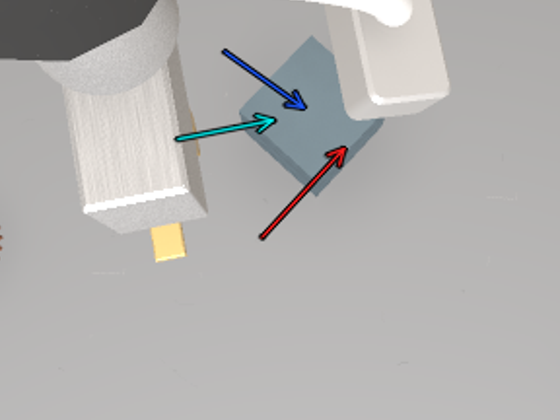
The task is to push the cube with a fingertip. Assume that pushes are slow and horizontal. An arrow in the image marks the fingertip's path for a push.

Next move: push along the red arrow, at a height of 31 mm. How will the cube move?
It slides, and turns counterclockwise by about 40° (seen from above).
